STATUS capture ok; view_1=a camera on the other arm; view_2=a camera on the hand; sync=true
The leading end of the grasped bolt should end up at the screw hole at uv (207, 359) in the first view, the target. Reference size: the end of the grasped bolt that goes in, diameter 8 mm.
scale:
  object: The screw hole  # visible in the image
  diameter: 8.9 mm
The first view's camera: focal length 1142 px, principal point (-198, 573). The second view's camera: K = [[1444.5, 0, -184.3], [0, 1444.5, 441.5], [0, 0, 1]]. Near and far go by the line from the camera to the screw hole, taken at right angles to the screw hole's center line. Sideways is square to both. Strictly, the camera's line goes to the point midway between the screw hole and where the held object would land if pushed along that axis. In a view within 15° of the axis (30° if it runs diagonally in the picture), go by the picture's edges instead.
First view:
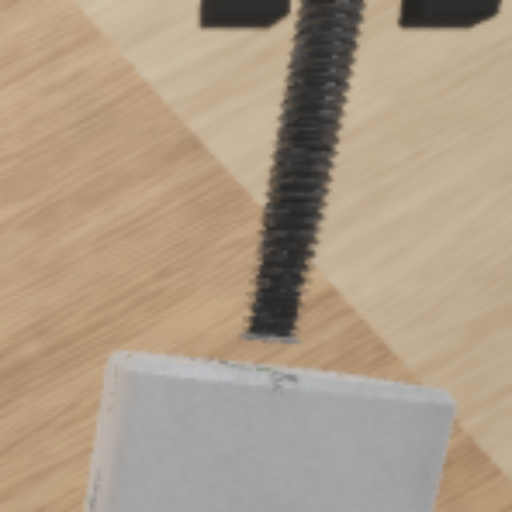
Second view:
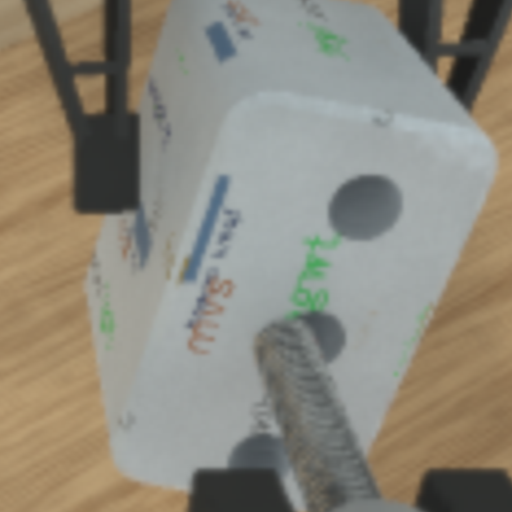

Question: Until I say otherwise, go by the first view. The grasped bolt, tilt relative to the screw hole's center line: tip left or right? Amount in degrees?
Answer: 0.0°
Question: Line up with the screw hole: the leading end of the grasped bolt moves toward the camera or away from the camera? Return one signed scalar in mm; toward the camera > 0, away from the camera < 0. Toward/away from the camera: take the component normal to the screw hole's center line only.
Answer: -19.0
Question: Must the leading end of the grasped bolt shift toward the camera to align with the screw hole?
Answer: No
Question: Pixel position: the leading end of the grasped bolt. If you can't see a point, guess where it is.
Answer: (269, 341)
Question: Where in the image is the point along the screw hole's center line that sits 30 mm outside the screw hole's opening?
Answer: (244, 146)
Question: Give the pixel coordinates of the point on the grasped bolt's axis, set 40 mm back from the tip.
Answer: (331, 8)
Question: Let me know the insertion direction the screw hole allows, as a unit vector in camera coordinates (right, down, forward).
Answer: [-0.09, 0.97, 0.23]
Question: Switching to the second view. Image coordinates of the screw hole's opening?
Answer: (261, 460)
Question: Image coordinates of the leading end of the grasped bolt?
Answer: (282, 343)
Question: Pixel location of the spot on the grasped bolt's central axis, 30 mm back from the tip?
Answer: (332, 472)
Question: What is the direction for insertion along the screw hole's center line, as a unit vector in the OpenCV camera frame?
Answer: [0.09, -0.54, 0.84]
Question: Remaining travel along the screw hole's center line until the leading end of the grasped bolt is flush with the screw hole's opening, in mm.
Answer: 3.4 mm
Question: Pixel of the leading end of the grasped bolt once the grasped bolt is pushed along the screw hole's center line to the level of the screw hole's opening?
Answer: (277, 330)
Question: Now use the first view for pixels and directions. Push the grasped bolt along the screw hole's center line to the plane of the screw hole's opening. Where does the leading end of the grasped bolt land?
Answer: (264, 367)
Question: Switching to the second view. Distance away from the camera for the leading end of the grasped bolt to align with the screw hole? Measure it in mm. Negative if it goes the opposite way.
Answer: 19.0
